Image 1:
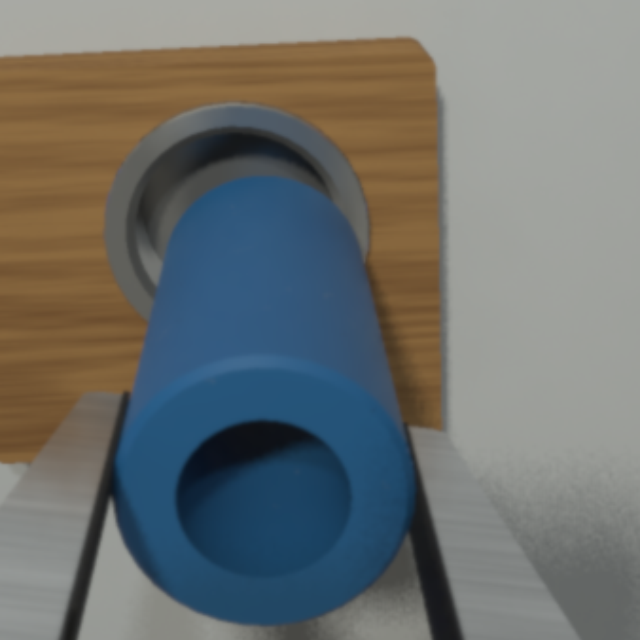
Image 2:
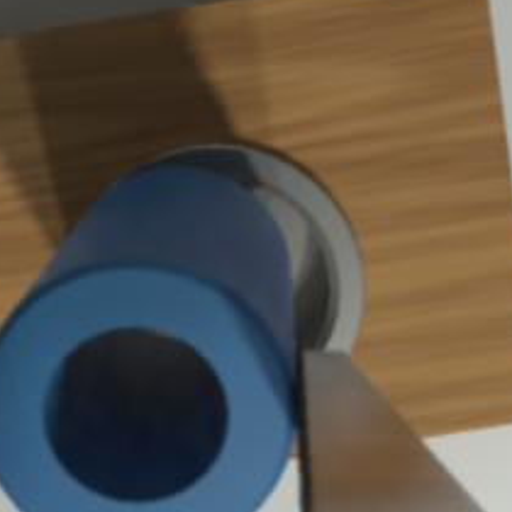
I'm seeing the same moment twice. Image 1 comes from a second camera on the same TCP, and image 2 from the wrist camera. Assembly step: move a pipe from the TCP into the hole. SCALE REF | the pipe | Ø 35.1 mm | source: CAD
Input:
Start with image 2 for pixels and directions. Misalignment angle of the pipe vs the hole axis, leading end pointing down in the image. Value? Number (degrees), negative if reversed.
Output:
0
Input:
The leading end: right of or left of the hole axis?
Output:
Left
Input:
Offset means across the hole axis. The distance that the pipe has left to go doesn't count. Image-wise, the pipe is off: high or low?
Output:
High
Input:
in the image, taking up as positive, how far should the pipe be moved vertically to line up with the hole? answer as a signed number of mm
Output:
-4.1 mm
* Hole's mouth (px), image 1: x=236, y=233
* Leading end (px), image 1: x=263, y=270
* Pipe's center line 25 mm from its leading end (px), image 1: x=263, y=332
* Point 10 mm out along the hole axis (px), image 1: x=235, y=253
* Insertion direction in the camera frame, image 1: [0.00, -0.22, 0.98]
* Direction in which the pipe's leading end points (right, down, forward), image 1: [0.00, -0.22, 0.98]
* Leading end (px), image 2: x=180, y=276
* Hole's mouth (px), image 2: x=216, y=293
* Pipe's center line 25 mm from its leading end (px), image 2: x=167, y=316
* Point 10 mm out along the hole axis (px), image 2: x=213, y=308
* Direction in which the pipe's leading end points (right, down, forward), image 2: [-0.02, -0.22, 0.97]
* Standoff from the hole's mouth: 6.2 mm
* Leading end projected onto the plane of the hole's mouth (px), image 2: x=182, y=268
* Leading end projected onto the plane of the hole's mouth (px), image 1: x=263, y=258
